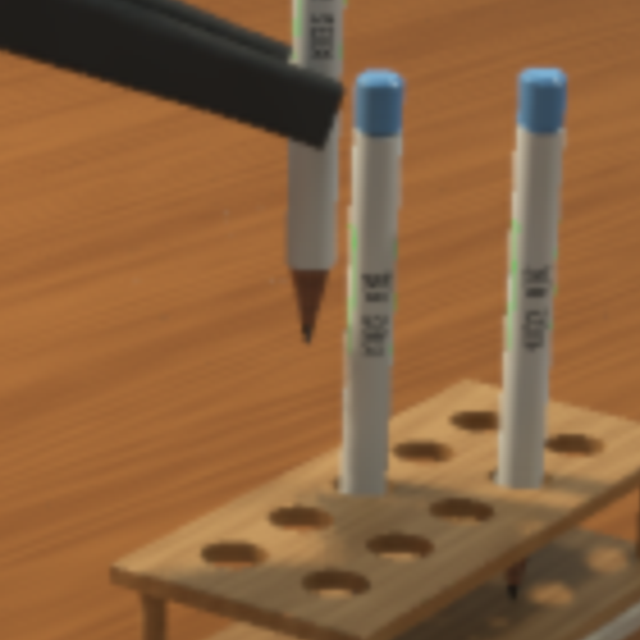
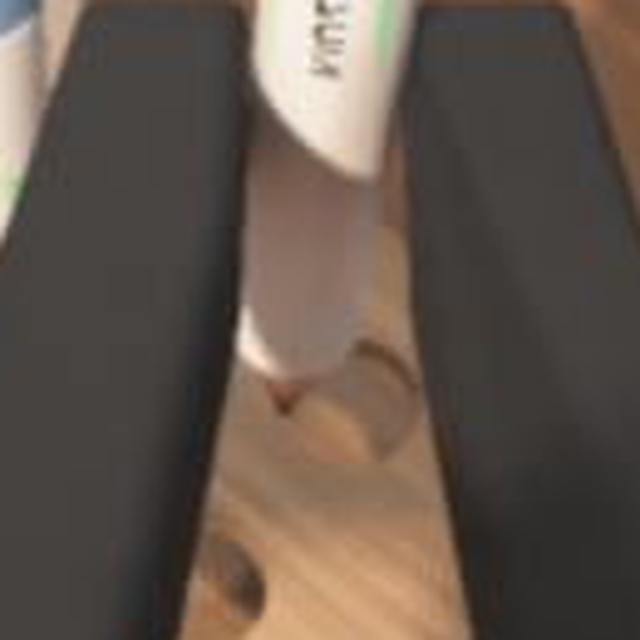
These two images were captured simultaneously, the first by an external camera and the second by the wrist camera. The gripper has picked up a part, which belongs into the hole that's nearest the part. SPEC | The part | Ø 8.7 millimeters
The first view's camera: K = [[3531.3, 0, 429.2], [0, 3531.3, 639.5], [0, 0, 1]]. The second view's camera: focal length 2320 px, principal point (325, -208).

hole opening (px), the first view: (300, 518)
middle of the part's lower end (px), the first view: (307, 343)
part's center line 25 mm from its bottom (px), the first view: (311, 207)
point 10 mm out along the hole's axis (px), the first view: (302, 467)
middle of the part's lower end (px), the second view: (283, 411)
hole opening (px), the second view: (197, 582)
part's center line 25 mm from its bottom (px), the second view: (304, 248)
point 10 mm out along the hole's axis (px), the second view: (200, 537)
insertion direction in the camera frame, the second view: [-0.07, 0.63, 0.78]
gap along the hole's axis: 35.7 mm
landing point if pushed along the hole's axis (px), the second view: (259, 588)
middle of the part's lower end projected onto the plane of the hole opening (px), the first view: (301, 529)
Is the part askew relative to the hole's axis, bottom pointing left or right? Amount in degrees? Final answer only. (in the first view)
0°
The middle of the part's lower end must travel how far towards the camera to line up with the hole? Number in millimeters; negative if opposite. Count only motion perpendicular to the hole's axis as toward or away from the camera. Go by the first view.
-5.3
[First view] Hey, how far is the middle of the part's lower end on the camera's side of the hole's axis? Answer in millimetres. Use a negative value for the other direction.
5.3
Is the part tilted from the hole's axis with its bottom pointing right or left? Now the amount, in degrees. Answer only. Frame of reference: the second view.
0°
